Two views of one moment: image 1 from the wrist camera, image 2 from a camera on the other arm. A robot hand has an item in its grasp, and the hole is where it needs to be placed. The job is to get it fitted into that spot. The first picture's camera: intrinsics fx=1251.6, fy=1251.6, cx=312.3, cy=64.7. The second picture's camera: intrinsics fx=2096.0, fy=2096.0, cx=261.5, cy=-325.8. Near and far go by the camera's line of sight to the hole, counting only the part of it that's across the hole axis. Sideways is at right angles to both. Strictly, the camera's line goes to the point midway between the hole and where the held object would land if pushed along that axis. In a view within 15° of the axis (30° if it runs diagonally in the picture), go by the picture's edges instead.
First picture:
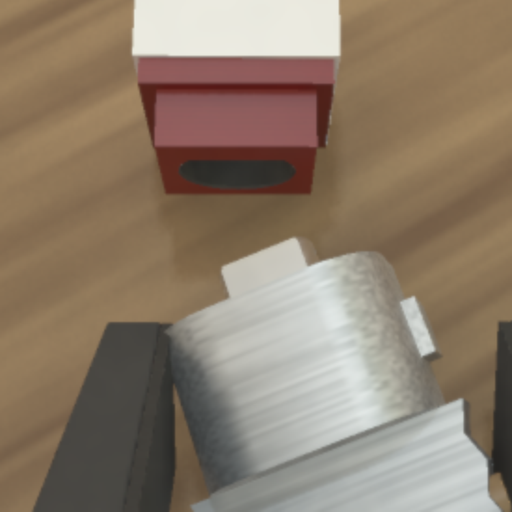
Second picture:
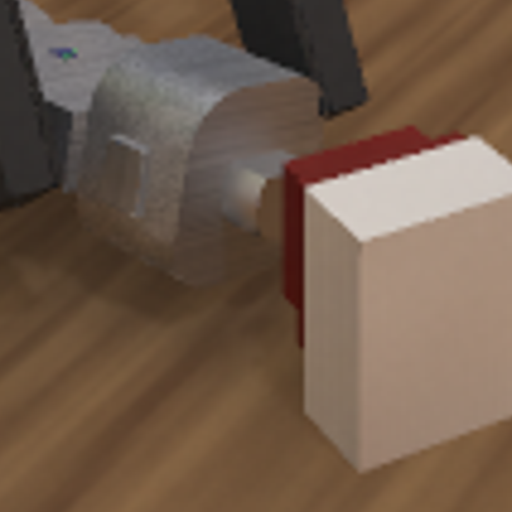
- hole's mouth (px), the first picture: [237, 171]
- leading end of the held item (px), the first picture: [264, 256]
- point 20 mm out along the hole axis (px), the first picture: [235, 340]
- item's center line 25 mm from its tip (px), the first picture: [338, 464]
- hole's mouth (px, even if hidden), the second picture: [348, 209]
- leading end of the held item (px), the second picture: [286, 197]
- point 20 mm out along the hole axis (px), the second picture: [270, 136]
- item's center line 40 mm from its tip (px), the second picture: [70, 95]
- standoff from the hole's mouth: 9.6 mm
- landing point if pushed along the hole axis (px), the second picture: [324, 234]
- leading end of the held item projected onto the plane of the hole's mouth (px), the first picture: [264, 178]
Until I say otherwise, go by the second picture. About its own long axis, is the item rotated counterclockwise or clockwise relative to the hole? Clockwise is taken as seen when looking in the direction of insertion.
counterclockwise
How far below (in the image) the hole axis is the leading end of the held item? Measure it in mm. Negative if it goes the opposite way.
4.1
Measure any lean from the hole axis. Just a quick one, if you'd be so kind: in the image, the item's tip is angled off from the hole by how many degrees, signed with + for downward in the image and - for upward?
-15.1°
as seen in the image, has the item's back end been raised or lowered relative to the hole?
it's been lowered.
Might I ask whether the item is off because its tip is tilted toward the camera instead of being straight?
No
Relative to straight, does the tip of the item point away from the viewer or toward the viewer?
away
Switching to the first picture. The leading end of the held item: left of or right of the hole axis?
right
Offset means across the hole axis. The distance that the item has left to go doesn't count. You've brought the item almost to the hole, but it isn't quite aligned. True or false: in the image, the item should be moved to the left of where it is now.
True
